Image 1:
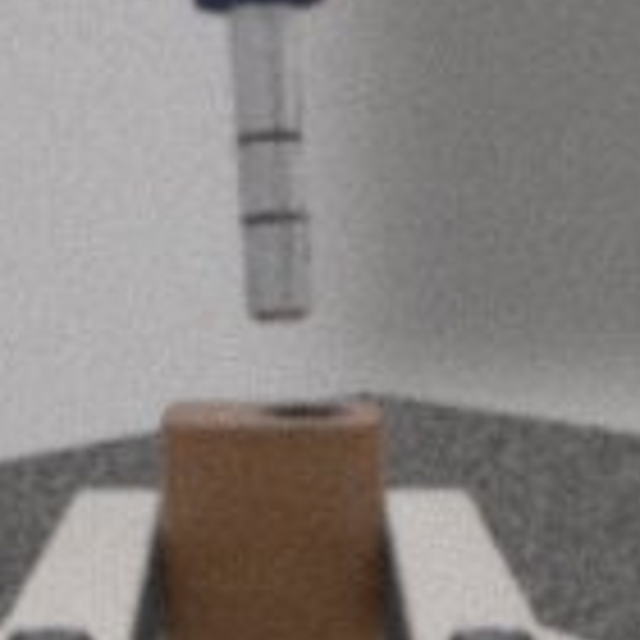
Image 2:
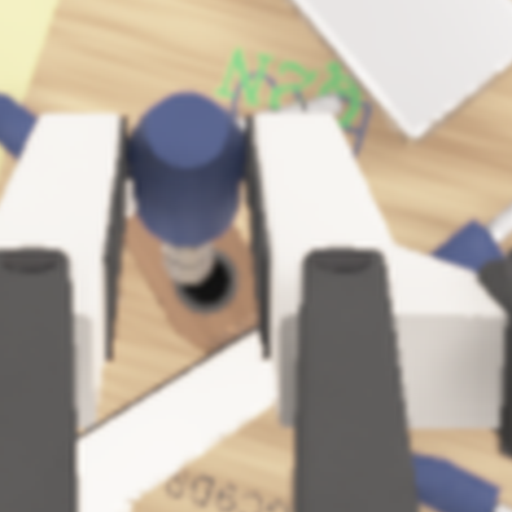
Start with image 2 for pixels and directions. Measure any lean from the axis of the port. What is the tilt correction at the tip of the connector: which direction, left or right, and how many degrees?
Right, 6°
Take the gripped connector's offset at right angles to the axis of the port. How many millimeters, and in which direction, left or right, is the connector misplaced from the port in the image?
1.6 mm, left
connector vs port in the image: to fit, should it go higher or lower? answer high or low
low
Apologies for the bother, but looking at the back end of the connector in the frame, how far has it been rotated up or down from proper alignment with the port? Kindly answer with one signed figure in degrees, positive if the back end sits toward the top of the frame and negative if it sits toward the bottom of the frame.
+8°
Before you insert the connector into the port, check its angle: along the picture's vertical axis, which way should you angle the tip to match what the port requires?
Up
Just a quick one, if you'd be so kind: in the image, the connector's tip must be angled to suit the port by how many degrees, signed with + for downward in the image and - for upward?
-8°
